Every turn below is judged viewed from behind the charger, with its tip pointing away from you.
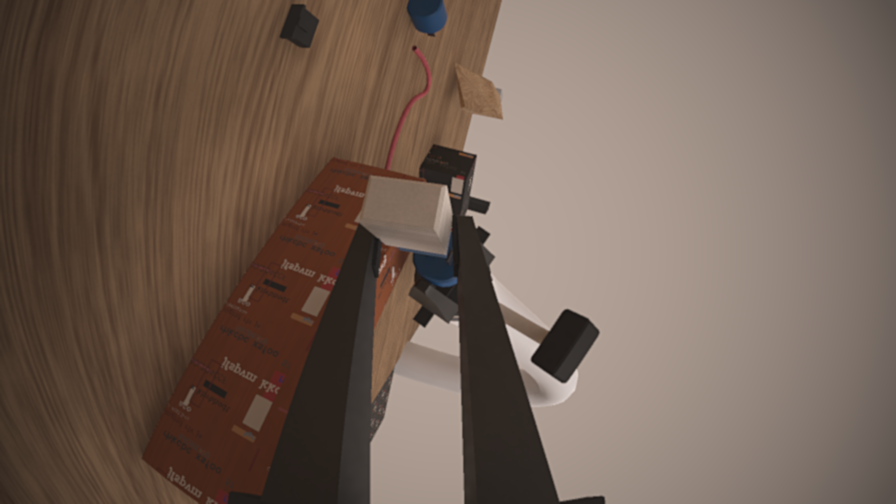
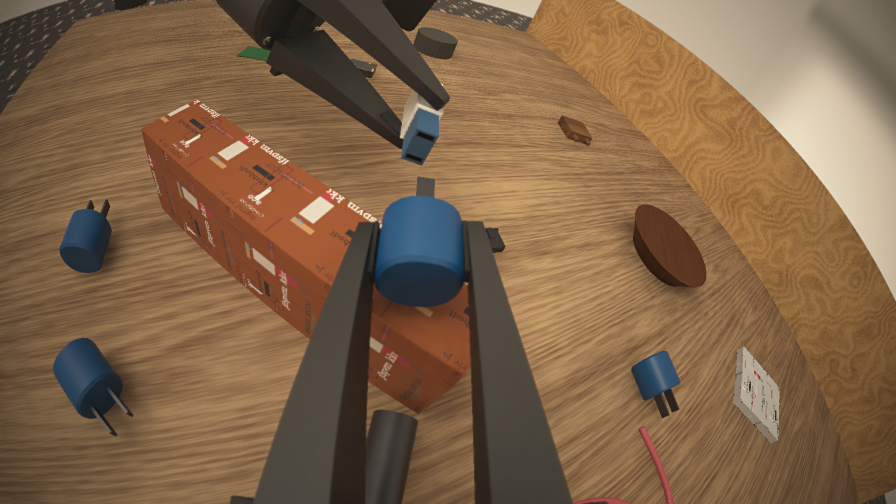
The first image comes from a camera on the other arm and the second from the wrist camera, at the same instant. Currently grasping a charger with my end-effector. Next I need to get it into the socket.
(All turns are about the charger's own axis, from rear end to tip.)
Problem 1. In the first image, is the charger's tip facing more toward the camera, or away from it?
toward
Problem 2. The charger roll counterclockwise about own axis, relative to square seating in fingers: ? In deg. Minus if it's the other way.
-12
